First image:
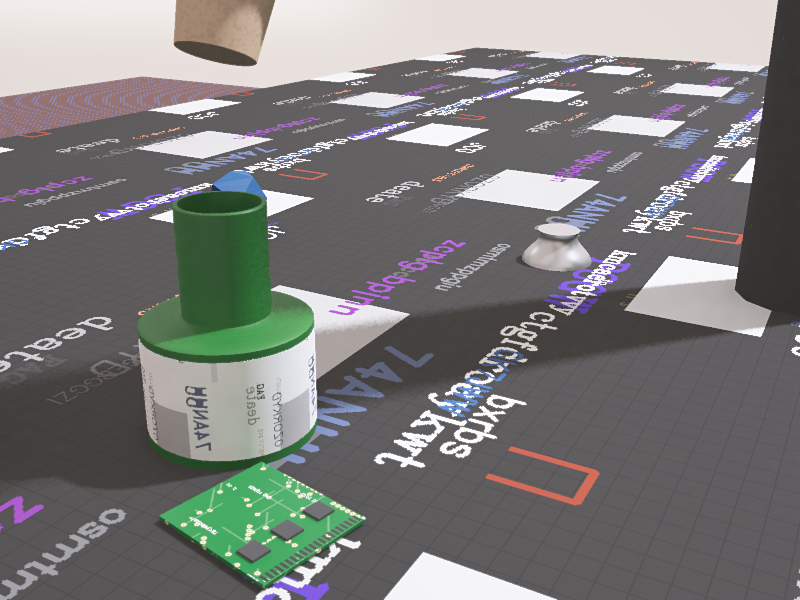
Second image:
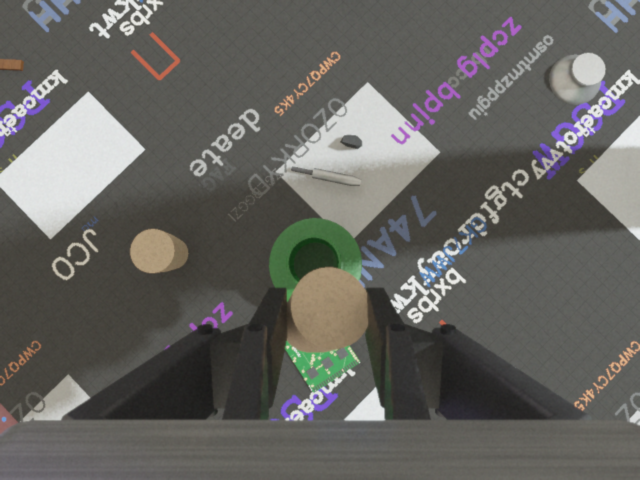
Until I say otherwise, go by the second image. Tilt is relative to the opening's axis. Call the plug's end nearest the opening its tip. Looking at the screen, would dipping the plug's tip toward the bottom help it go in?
No
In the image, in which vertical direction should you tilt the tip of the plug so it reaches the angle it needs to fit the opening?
Up
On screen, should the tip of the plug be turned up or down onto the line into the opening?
up
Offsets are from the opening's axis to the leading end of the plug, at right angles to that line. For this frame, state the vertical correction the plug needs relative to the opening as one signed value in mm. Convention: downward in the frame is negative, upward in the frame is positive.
+31 mm
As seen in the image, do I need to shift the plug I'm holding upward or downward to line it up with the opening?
upward
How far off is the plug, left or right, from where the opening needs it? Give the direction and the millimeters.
1 mm left
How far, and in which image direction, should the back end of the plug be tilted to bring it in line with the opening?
15° to the left
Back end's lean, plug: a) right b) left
a
